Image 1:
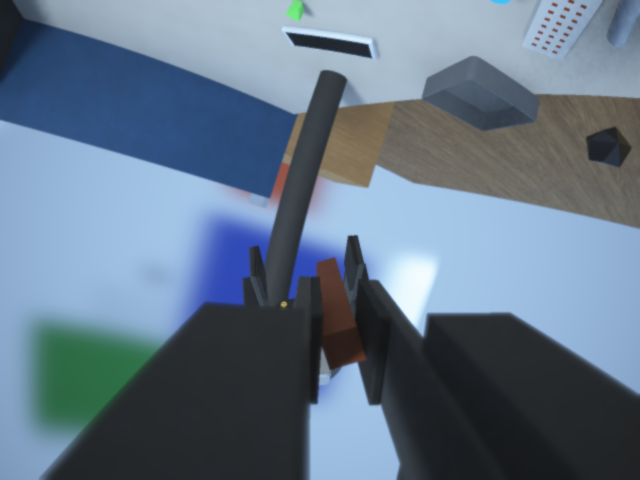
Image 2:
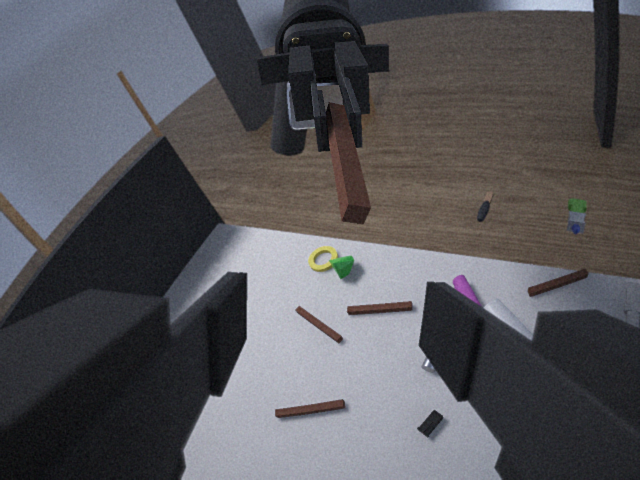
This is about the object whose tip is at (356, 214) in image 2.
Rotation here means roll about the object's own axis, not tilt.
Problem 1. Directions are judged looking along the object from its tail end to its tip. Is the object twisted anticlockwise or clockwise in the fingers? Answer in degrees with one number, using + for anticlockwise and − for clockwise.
20
